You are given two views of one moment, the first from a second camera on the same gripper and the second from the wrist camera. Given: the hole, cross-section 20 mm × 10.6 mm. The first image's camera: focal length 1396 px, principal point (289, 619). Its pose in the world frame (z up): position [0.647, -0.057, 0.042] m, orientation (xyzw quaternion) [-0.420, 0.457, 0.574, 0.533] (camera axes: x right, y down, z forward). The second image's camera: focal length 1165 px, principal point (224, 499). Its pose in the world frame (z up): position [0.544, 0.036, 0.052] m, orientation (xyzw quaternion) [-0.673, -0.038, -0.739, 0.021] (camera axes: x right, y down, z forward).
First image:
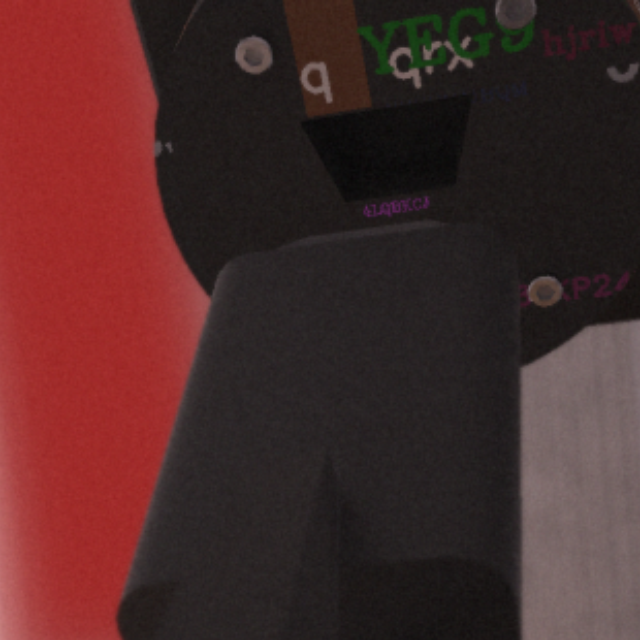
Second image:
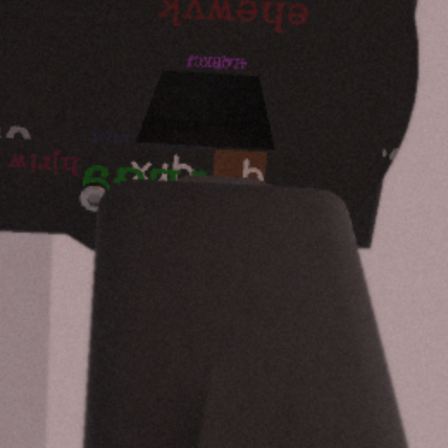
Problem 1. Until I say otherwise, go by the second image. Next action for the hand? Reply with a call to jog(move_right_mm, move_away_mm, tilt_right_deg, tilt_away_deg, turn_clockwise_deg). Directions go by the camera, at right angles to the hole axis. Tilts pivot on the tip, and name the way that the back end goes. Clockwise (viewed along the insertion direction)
jog(-0.4, -0.4, 0, 0, 0)
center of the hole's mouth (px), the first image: (392, 152)
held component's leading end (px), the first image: (372, 256)
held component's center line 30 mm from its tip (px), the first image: (347, 426)
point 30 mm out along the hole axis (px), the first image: (373, 284)
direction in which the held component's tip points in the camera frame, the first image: [0.12, -0.68, 0.72]
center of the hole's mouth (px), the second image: (208, 110)
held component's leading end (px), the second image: (219, 200)
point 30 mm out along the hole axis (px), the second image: (218, 218)
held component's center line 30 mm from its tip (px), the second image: (233, 340)
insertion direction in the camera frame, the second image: [-0.05, -0.68, 0.73]
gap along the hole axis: 24.9 mm
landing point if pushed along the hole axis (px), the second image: (211, 112)
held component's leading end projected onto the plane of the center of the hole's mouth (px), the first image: (388, 150)
